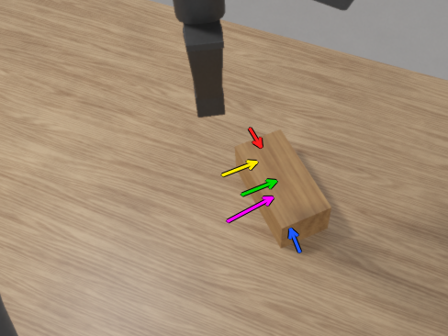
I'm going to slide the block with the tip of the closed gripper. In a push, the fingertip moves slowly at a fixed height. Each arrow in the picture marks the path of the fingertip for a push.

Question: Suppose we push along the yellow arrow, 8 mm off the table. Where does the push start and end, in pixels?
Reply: From (223, 175) to (255, 162)

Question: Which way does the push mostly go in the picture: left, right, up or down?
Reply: right

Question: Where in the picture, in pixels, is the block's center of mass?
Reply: (280, 187)

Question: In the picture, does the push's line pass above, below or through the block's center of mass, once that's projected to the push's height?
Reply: Above it

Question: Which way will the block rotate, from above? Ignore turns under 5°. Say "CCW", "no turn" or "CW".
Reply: CW
